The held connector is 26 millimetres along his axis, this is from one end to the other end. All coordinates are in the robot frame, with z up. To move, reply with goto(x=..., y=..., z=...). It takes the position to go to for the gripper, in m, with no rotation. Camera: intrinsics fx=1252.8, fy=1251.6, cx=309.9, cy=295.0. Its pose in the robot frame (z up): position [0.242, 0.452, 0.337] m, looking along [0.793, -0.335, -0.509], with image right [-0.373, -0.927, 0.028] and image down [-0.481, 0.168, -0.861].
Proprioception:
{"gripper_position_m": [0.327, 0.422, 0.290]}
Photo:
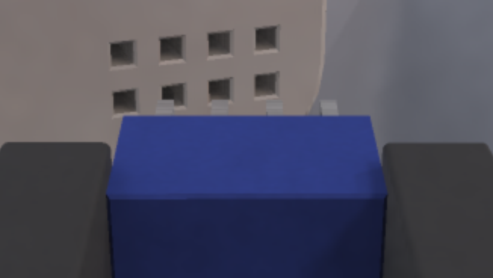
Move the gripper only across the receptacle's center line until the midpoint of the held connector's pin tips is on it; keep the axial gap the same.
goto(x=0.327, y=0.423, z=0.292)
